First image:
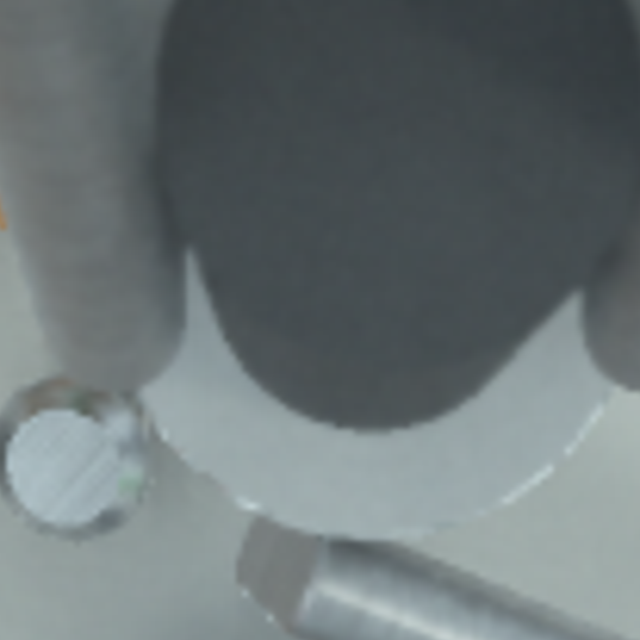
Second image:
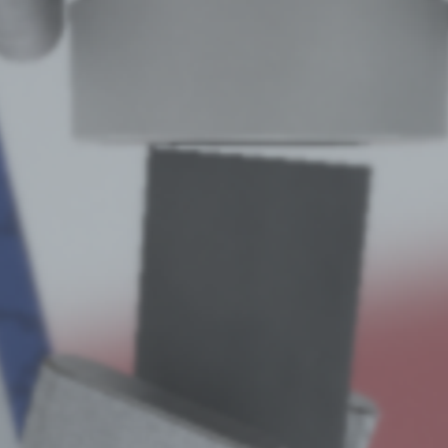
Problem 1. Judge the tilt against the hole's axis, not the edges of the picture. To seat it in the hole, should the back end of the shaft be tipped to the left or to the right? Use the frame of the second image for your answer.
right
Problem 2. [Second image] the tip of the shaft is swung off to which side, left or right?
right
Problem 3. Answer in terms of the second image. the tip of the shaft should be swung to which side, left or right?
left
